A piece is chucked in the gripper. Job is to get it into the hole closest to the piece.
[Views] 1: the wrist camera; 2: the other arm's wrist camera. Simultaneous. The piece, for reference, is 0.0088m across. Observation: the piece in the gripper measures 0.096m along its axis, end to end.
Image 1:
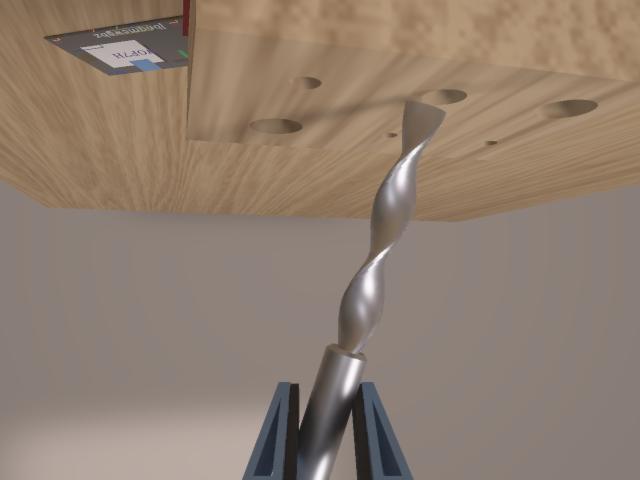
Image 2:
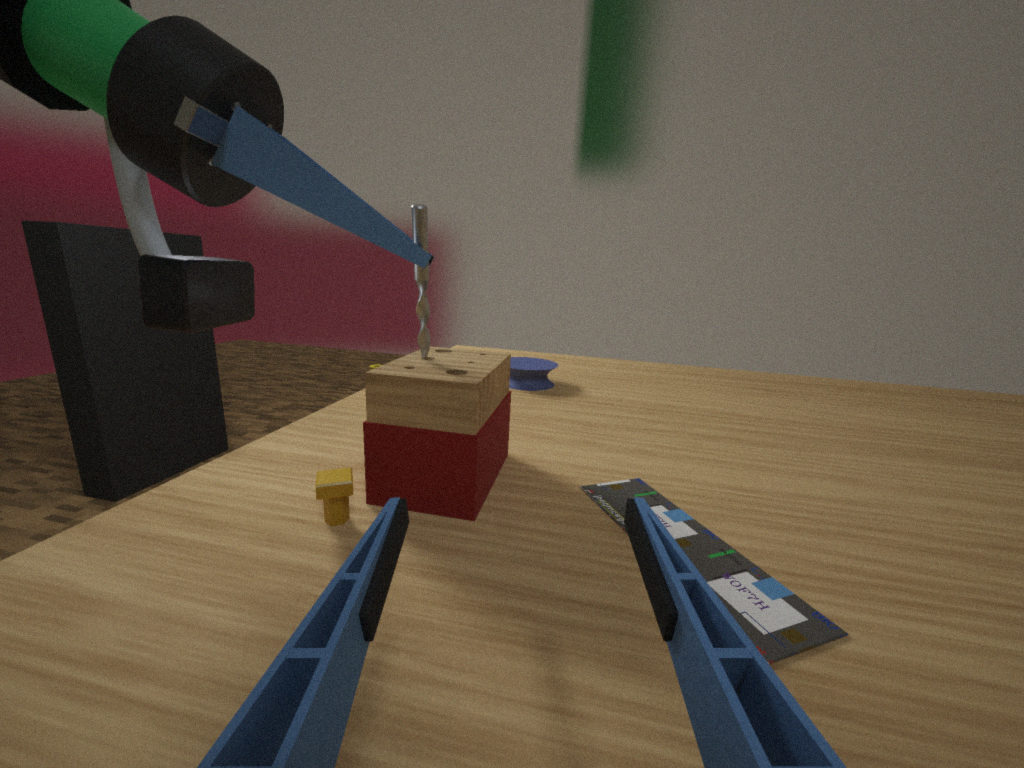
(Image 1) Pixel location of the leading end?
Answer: (426, 107)

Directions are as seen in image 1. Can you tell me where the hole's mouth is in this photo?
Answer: (443, 97)

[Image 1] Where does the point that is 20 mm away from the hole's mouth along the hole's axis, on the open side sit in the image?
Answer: (445, 189)

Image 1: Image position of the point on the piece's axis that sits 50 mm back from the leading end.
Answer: (352, 335)

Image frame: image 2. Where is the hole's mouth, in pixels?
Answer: (428, 358)

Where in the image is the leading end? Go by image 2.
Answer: (424, 355)

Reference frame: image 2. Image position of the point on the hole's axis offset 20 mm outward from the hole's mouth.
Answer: (428, 329)

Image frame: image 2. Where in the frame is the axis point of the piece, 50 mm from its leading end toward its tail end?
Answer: (422, 284)

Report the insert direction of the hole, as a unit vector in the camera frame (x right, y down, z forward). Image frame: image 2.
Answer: [-0.05, 0.97, 0.26]

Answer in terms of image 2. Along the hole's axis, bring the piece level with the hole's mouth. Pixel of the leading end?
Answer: (424, 359)

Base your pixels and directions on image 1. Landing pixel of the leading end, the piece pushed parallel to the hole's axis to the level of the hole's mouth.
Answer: (425, 93)

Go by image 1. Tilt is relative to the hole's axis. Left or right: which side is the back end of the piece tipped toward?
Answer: Left

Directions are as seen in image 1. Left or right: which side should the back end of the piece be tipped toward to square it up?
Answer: Right

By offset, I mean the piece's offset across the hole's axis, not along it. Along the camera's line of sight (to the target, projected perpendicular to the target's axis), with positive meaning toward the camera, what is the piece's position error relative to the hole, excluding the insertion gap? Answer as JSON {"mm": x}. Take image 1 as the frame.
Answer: {"mm": 3.0}

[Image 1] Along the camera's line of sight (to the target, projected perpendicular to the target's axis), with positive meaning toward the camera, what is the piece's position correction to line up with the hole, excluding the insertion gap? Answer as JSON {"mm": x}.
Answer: {"mm": -3.0}

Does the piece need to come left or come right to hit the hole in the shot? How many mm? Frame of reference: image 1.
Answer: Right, 3.7 mm

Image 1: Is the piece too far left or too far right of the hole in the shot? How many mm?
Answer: Left, 3.7 mm

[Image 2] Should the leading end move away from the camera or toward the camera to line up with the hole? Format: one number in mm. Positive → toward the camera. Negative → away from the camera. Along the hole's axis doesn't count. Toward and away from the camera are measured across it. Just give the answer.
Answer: -4.0

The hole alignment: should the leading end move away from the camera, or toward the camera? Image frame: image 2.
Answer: away
